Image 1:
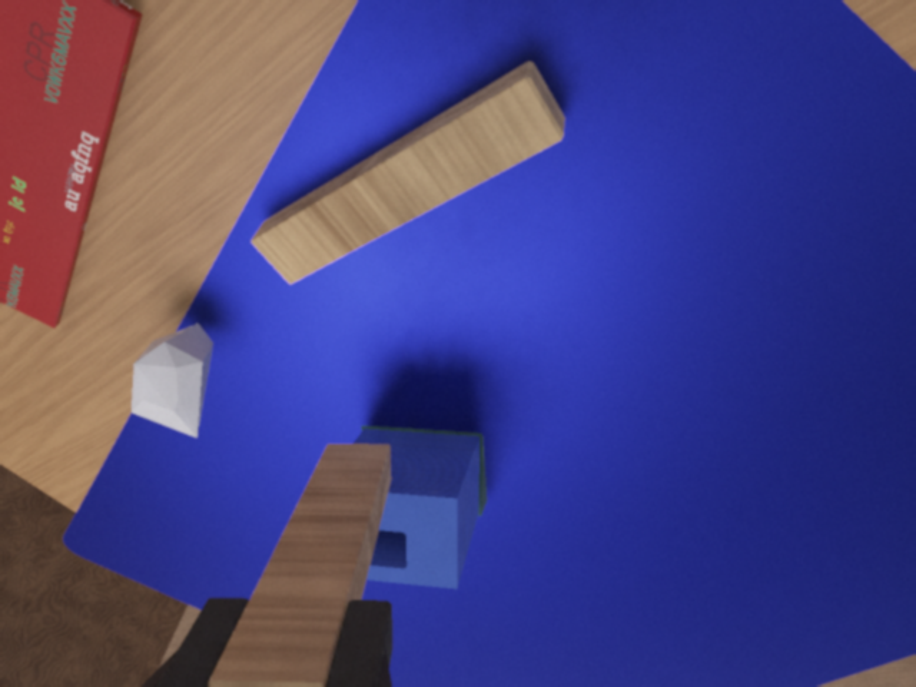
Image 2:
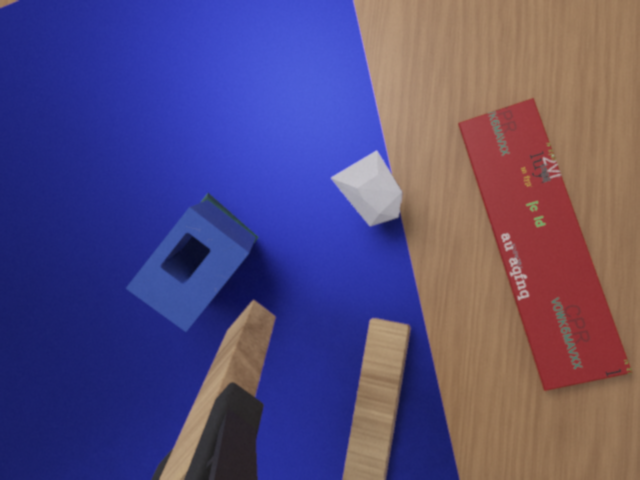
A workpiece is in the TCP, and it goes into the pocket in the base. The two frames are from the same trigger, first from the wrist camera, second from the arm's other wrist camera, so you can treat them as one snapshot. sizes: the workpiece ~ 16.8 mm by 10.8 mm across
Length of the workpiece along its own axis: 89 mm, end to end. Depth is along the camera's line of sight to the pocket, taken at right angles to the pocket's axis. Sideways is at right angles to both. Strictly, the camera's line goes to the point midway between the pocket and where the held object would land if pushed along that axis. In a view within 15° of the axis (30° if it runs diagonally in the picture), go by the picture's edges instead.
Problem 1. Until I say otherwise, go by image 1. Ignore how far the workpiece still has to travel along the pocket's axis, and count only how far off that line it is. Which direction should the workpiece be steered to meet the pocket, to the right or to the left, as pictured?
It should be steered to the right.
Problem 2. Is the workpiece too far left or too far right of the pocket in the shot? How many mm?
Left, 17 mm
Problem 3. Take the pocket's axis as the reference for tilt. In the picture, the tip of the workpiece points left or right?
left
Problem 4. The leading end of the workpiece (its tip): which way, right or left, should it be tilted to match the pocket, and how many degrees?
Right, 7.2°
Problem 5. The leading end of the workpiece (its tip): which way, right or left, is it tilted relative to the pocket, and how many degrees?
Left, 7.2°
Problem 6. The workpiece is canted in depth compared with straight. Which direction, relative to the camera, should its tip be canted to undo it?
Toward the camera
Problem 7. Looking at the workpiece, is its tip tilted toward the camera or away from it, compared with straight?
away
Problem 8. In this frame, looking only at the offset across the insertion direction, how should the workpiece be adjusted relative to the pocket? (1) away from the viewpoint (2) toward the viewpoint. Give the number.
1
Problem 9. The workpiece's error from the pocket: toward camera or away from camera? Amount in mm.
Toward camera, 31 mm.
